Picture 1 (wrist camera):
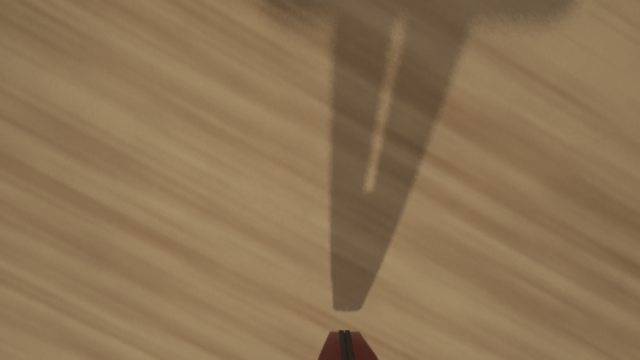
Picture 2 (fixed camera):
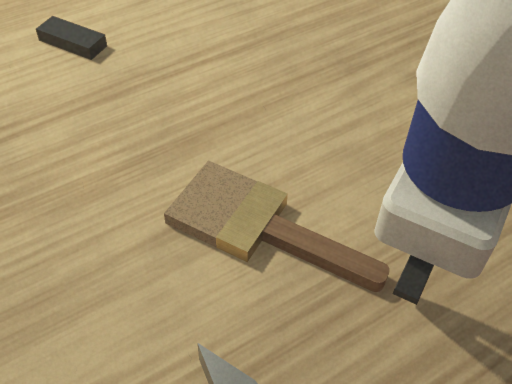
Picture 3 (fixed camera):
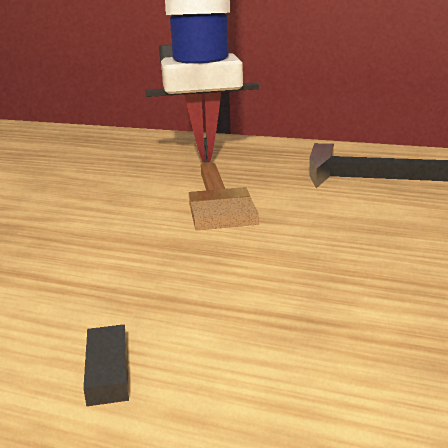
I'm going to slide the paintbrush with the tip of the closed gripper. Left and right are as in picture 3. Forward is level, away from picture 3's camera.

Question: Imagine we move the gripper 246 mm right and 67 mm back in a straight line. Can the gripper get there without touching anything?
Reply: No.
